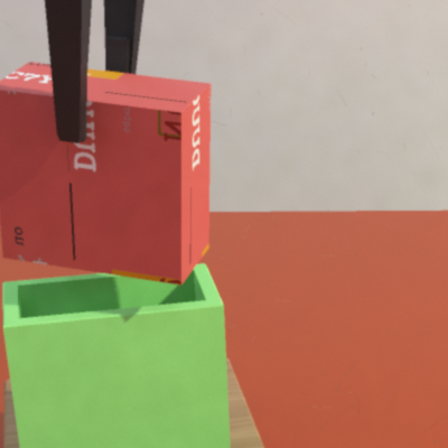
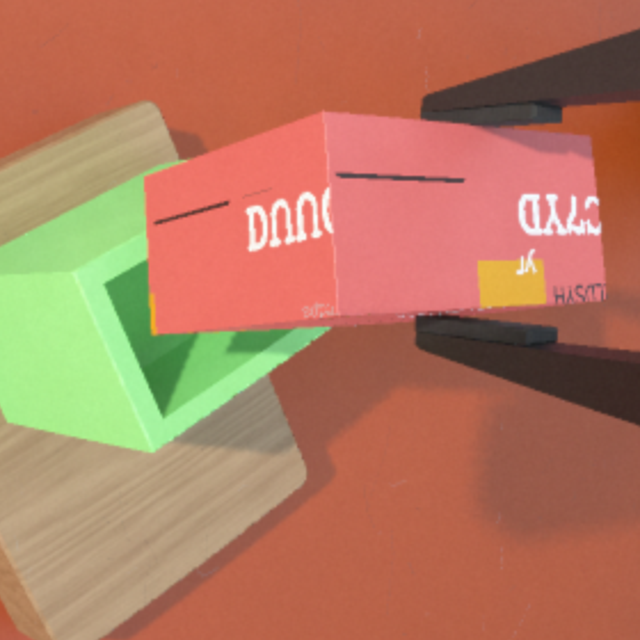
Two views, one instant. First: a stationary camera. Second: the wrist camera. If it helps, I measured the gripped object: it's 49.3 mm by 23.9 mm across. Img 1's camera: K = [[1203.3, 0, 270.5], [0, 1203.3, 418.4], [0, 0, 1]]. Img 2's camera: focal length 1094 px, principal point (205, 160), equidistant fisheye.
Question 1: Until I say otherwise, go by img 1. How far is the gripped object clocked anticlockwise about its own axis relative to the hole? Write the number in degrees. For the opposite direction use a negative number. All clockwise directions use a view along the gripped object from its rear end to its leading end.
-26

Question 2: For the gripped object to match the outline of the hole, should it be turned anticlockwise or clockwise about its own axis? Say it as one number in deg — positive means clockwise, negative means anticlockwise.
-26

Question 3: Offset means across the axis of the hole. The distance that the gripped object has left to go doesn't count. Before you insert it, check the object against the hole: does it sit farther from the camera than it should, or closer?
Closer

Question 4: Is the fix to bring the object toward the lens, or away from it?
Away from the lens, 4.9 mm.

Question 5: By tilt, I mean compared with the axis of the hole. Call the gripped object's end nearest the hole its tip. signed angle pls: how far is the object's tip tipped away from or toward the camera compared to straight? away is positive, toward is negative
+5°

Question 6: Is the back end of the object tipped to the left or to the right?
right
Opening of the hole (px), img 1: (110, 292)
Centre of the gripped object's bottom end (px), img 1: (107, 253)
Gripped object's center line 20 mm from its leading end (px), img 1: (105, 182)
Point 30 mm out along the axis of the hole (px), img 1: (100, 186)
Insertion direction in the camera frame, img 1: [0.02, 0.89, 0.46]
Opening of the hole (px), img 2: (243, 283)
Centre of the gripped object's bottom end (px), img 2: (282, 255)
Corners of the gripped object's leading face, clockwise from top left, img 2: (143, 176), (392, 186), (402, 322), (151, 334)
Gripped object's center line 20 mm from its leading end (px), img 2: (360, 239)
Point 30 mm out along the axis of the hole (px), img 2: (365, 278)
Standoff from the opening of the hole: 1.32 cm
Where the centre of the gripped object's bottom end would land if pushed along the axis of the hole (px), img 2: (232, 258)
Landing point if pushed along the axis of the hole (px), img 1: (111, 299)
